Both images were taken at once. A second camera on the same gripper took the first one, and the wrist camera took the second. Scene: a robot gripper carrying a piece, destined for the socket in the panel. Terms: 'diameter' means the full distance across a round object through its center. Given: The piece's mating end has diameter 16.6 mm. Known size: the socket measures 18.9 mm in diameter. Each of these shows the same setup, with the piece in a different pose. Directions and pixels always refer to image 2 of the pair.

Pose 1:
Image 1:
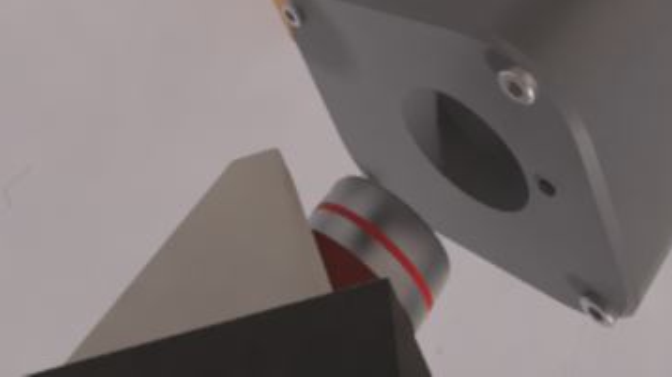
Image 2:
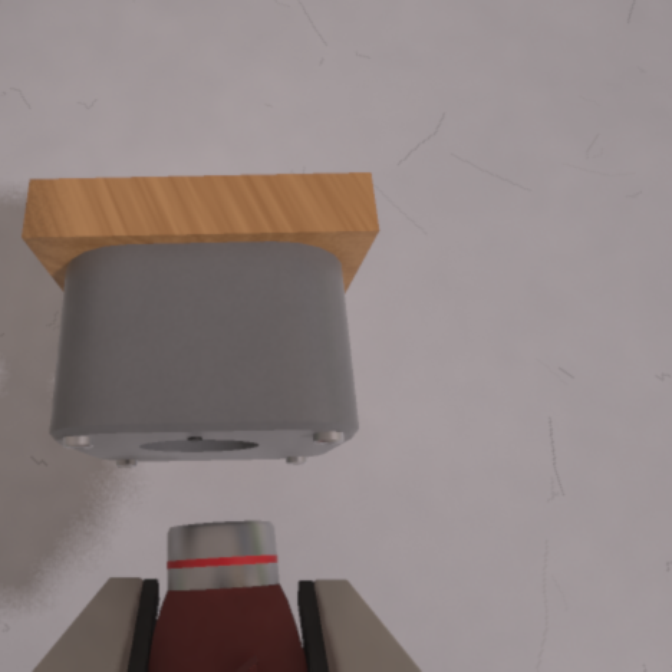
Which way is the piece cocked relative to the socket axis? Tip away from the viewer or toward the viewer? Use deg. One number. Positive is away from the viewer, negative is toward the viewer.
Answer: +5
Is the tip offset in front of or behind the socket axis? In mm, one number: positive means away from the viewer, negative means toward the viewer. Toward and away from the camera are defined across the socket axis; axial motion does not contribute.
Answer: +3.0
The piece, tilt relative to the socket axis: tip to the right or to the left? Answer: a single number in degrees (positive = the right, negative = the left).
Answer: -2

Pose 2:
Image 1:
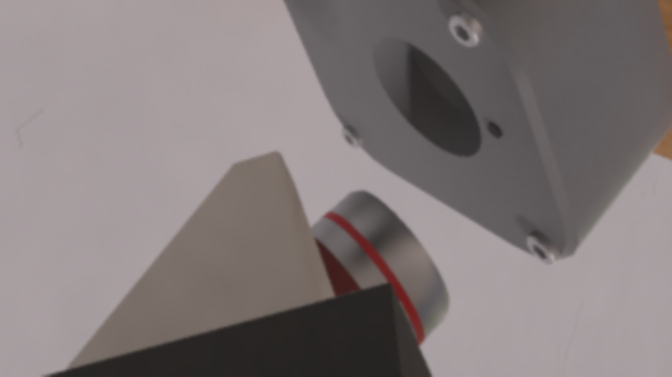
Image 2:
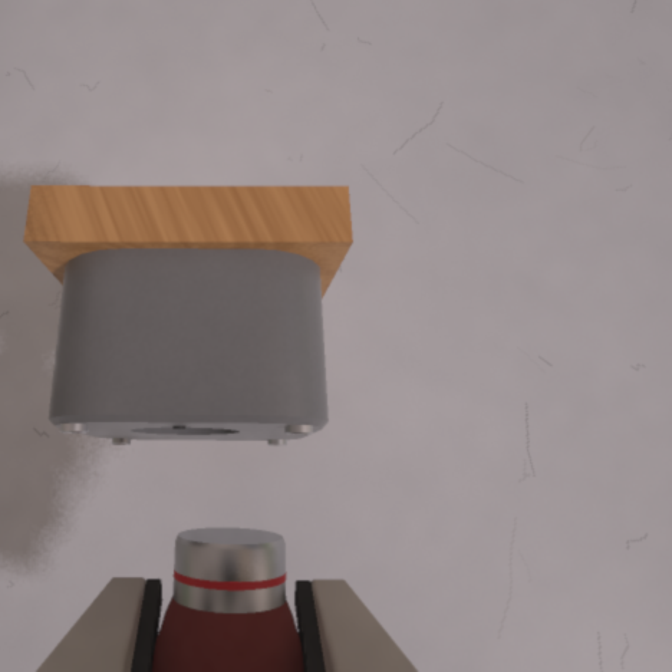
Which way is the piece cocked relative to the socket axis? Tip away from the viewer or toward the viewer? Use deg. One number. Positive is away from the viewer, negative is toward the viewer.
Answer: -3
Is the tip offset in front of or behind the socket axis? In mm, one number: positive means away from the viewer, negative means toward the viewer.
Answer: -7.4
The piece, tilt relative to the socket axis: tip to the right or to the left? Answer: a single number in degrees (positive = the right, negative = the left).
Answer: +1

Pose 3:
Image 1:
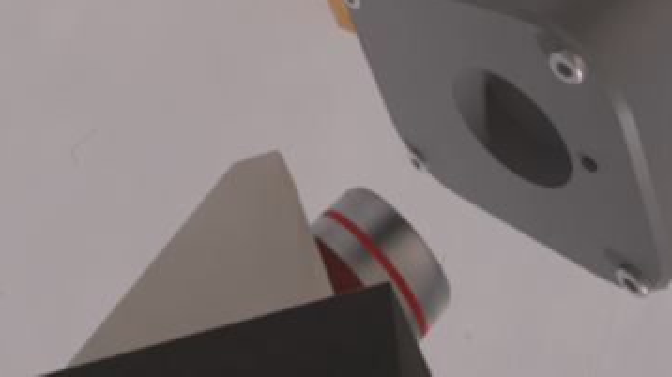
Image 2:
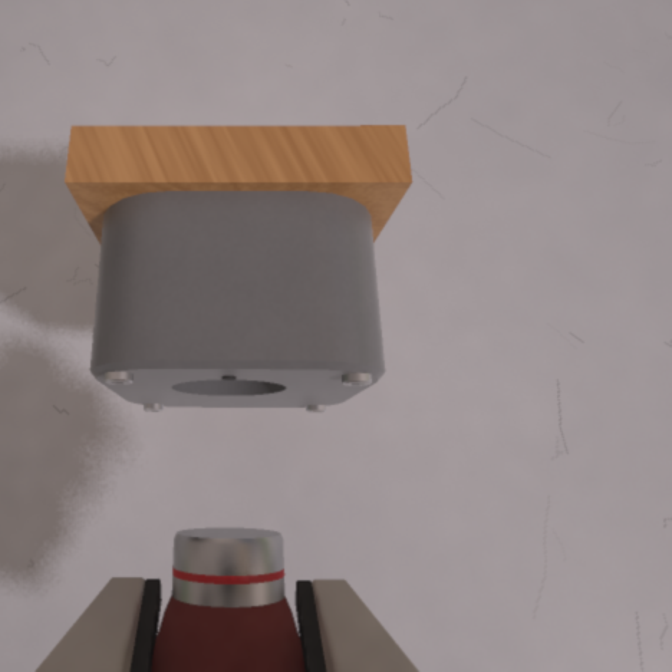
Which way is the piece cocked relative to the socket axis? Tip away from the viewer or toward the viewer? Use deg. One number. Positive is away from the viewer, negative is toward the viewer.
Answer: 0
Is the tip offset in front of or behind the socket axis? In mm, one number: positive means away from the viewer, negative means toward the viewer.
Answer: 0.0
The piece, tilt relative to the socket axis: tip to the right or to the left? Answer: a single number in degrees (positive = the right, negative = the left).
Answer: 0

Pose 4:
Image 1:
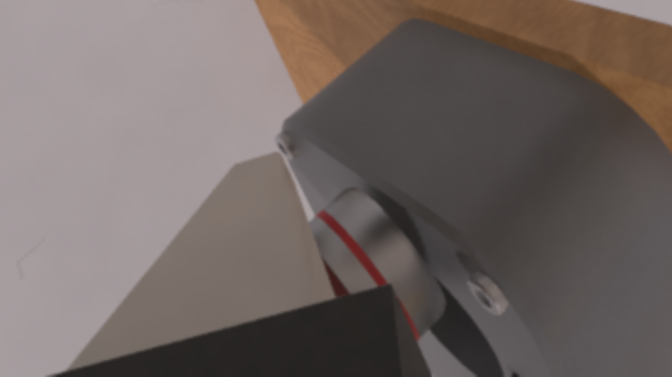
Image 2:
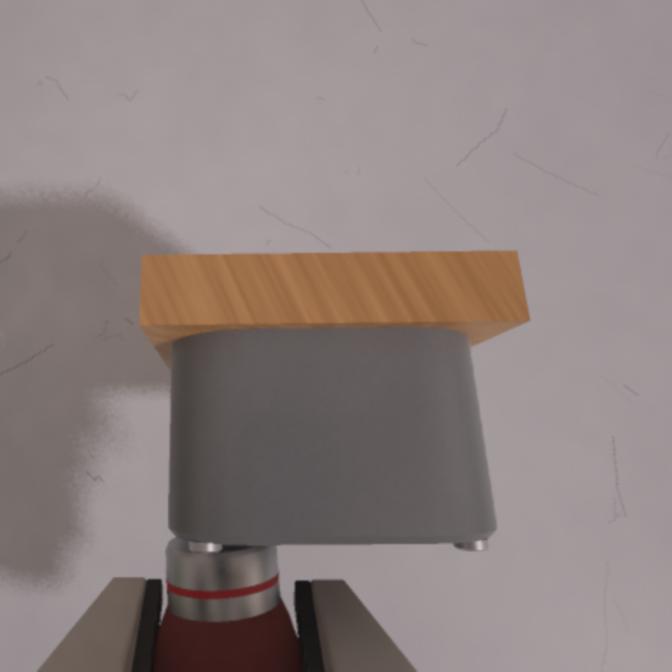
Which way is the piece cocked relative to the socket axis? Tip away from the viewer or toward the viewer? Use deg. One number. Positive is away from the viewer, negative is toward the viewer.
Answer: -5
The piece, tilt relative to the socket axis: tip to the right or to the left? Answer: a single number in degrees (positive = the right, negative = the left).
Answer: -3

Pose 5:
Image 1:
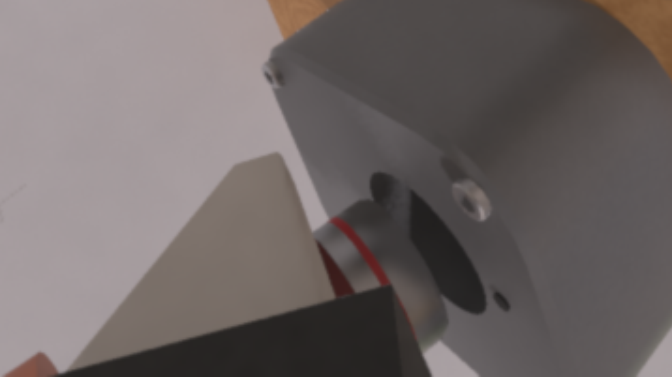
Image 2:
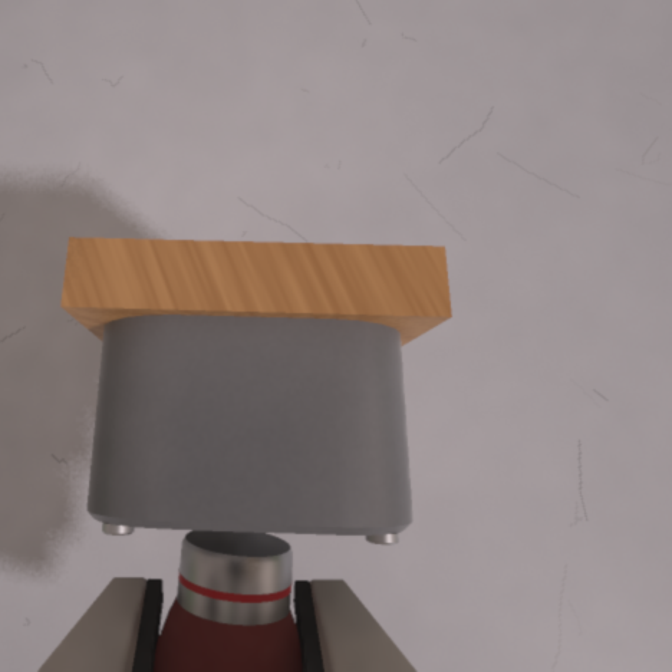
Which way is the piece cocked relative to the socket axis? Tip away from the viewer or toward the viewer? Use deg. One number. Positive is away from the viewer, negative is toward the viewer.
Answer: -5
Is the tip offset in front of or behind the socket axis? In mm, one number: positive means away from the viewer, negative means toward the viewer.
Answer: 0.0
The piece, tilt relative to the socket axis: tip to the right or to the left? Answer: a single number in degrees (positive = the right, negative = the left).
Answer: +3

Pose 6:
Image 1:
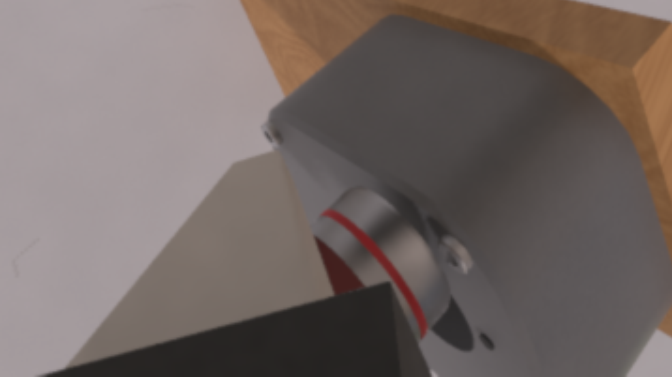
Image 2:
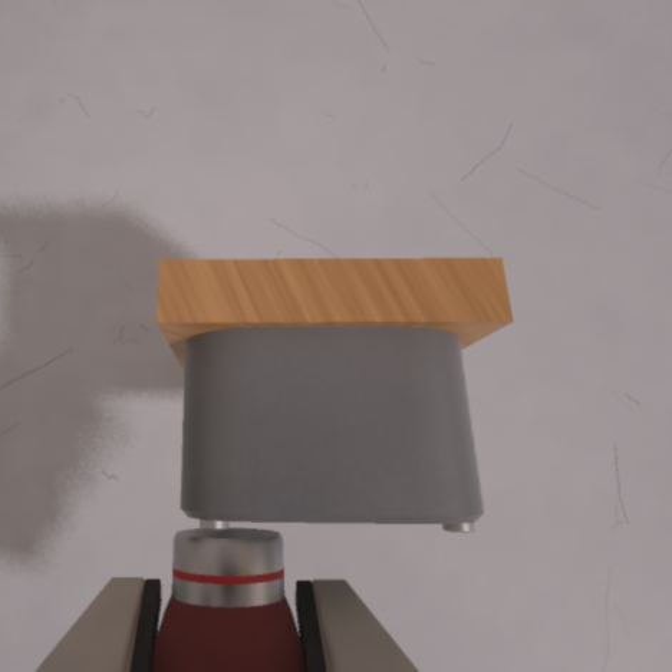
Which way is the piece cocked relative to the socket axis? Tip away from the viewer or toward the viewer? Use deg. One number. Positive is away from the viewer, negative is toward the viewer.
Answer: 0
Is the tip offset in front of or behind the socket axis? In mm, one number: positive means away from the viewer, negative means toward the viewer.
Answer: -6.4
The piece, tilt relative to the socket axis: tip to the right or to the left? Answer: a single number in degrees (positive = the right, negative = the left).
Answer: 0
